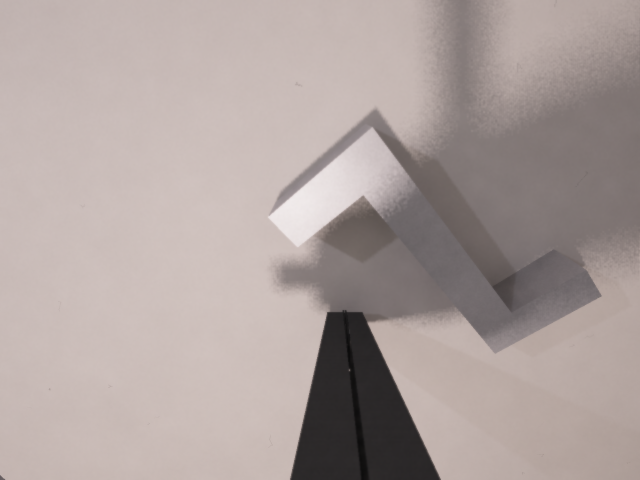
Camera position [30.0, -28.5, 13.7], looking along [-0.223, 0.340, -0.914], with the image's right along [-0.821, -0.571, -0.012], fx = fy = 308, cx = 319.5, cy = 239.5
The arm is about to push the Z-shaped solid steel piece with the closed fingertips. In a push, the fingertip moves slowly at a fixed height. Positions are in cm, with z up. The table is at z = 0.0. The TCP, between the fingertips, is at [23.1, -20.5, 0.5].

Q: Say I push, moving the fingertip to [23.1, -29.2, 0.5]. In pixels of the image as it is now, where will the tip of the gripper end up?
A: [465, 187]

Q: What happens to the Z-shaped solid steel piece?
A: It slides, and turns clockwise by about 30° (seen from above).

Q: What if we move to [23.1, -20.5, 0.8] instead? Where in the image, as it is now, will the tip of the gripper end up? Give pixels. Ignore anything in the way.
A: [344, 323]

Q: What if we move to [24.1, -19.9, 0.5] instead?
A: [322, 318]

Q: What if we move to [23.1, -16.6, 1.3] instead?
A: [302, 375]
